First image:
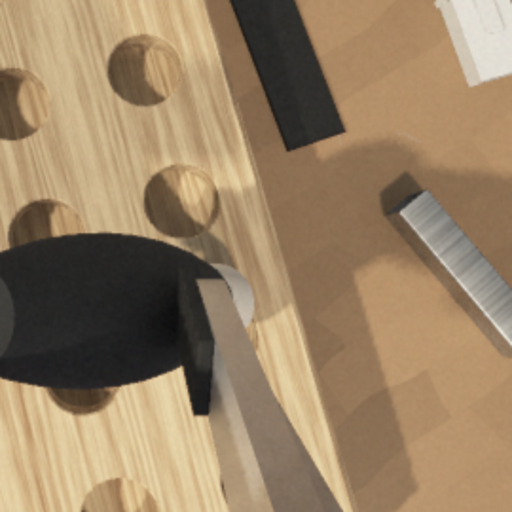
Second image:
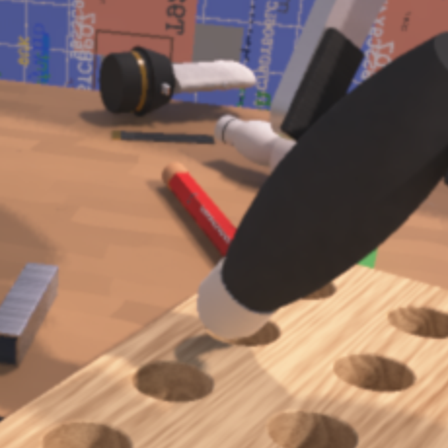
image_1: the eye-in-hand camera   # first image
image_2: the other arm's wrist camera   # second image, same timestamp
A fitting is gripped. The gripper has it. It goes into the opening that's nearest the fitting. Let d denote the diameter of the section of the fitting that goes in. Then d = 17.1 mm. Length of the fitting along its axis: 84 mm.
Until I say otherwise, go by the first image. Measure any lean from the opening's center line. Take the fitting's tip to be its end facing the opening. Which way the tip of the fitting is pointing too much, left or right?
It points too much to the right.
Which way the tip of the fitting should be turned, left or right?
It should be turned to the left.
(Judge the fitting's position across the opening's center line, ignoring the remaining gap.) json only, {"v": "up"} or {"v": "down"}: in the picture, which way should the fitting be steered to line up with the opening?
{"v": "down"}
